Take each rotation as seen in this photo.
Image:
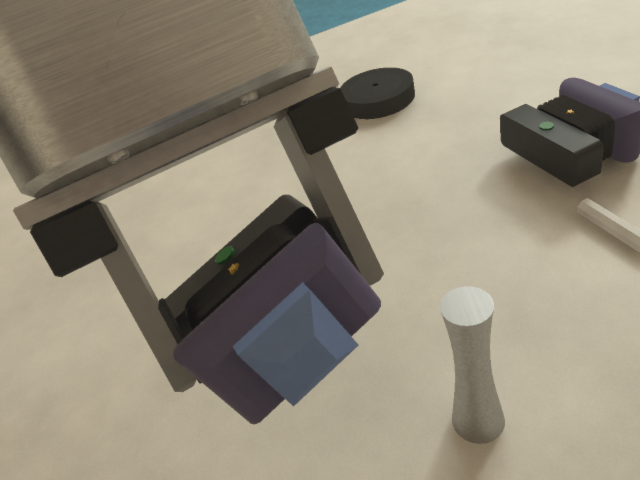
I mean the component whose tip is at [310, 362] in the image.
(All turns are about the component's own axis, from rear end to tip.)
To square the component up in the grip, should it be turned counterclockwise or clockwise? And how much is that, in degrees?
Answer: clockwise, 16 degrees
